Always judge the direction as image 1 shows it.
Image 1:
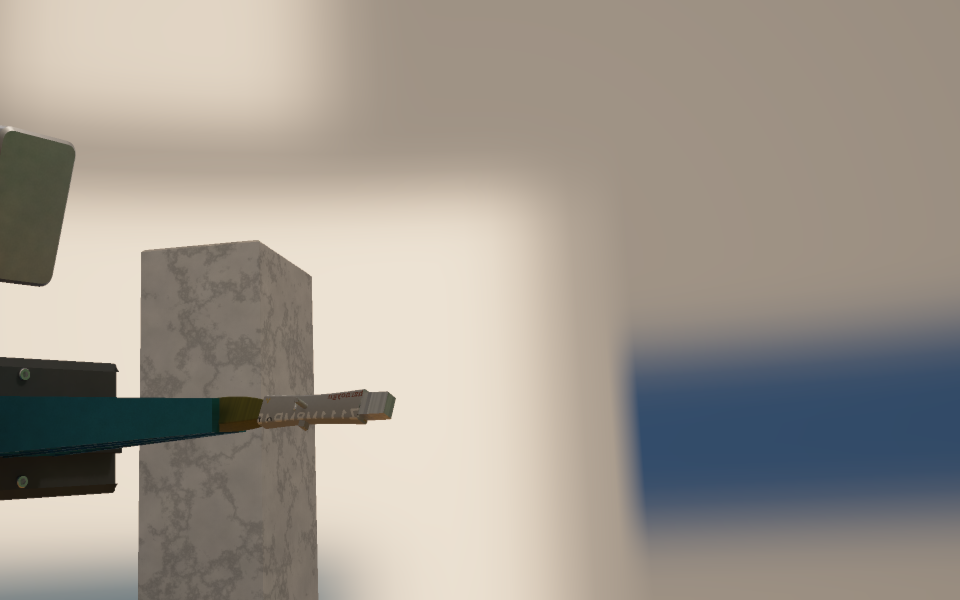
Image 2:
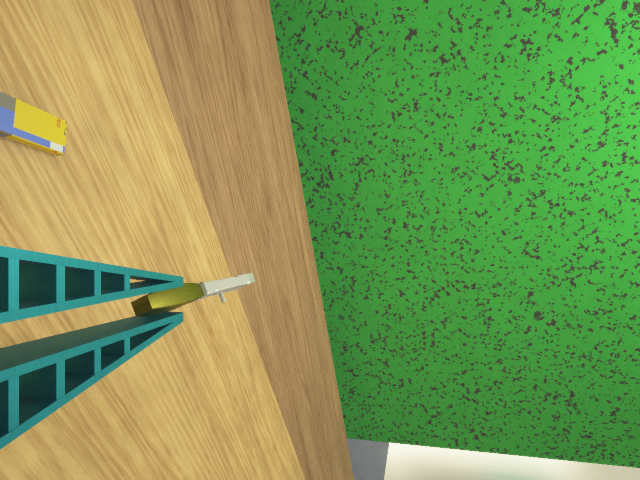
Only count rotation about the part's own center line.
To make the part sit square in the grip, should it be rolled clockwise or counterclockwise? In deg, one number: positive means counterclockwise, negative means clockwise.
24
